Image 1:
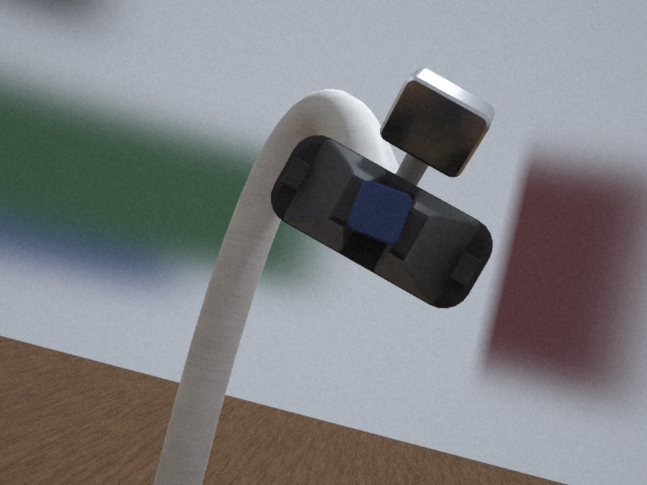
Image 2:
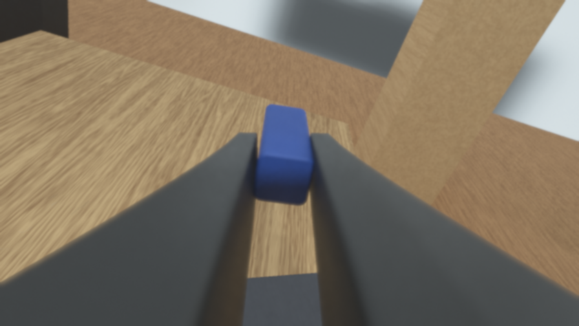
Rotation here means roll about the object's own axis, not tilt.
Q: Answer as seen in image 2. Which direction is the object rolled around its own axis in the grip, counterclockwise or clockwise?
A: clockwise
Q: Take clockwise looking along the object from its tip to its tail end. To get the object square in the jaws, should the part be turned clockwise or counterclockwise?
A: clockwise
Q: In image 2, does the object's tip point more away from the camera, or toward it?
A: away
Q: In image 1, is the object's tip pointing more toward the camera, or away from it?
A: toward
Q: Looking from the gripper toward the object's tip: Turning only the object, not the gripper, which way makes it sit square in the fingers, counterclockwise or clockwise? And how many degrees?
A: 9 degrees counterclockwise
